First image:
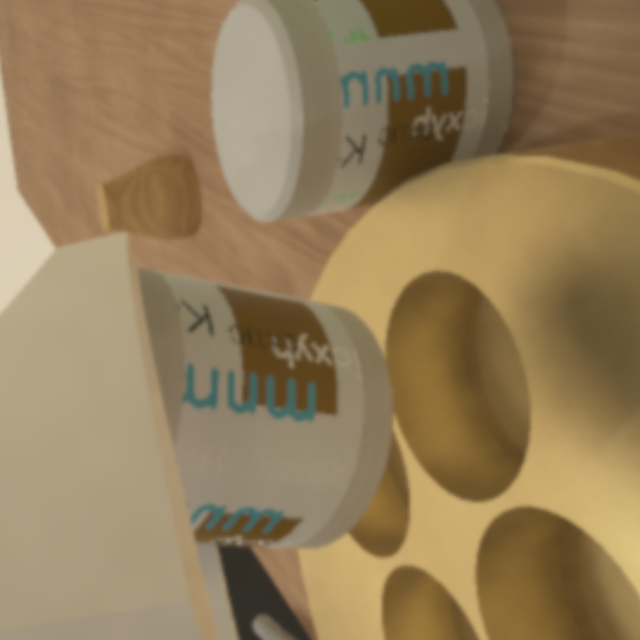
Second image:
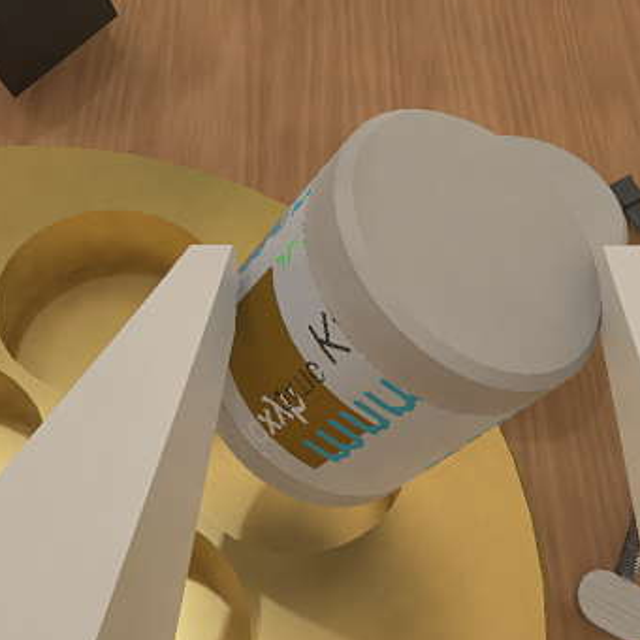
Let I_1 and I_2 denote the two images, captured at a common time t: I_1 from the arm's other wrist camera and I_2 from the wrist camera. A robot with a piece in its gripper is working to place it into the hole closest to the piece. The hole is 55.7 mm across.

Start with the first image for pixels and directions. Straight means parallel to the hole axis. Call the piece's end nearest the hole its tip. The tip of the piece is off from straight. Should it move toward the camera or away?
toward

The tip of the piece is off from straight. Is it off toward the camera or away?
away

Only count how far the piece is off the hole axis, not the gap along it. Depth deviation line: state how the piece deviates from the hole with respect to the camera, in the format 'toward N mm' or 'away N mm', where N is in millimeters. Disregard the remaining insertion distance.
toward 3.7 mm

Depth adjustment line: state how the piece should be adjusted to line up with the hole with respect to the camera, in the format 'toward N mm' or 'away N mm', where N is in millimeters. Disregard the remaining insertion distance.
away 3.7 mm

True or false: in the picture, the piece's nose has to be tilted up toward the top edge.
True
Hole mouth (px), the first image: (448, 387)
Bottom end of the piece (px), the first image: (317, 426)
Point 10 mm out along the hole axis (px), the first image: (411, 395)
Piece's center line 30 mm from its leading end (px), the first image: (198, 411)
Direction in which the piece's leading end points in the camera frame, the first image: [0.91, 0.12, 0.39]
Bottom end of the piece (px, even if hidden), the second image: (316, 382)
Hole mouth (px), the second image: (296, 438)
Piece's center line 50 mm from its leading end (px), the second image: (454, 260)
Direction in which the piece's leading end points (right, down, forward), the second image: [-0.54, 0.50, 0.68]
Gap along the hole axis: 36.4 mm
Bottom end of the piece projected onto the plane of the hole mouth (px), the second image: (297, 455)
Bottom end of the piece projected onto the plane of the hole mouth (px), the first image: (459, 394)

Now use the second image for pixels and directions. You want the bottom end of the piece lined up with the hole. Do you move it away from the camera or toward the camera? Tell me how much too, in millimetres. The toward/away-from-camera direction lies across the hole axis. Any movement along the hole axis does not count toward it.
Away, 4.1 mm

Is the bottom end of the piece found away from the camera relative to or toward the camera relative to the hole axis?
Toward
